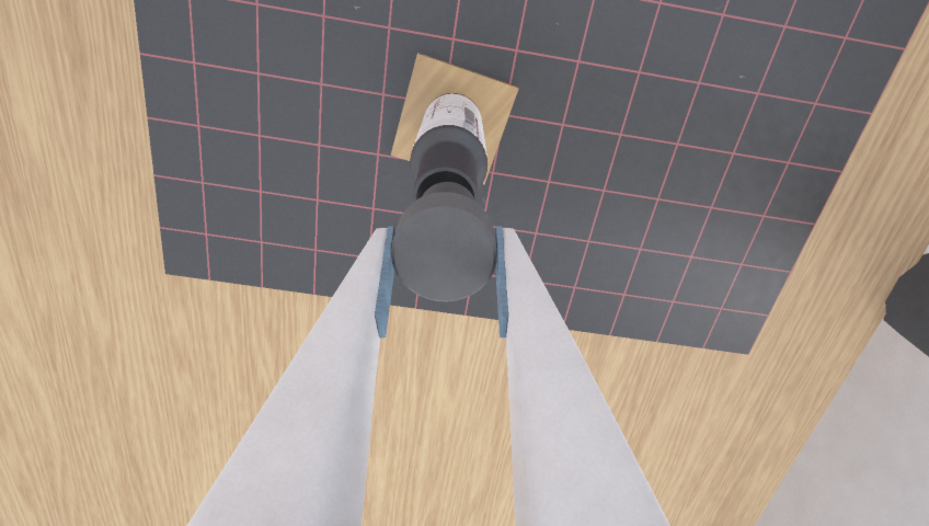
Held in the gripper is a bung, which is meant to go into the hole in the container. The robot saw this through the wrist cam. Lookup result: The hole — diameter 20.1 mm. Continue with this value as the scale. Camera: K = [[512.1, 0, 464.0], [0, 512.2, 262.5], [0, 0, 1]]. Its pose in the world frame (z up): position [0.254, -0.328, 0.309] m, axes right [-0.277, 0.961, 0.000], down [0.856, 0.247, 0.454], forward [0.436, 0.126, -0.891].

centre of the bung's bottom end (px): [447, 209]
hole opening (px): [445, 199]
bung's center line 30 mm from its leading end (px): [444, 250]
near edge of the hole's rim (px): [447, 171]
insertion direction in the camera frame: [0.00, -0.45, 0.89]
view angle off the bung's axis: 21 degrees
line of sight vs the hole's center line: 20 degrees
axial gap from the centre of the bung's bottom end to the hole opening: 14 mm
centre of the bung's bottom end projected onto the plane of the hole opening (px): [449, 194]

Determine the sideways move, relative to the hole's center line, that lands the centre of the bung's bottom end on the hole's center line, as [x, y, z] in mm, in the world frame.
[2.0, -0.8, 0.0]

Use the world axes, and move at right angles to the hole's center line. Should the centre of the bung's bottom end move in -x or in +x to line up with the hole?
+x

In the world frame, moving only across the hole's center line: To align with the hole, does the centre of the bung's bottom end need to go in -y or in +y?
-y

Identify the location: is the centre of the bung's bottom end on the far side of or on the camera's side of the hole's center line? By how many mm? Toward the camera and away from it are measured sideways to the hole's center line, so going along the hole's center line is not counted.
camera's side, 2 mm

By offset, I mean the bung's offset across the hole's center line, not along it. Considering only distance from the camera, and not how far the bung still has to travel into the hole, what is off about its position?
It is too close to the camera

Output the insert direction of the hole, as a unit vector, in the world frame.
[0.00, 0.00, -1.00]
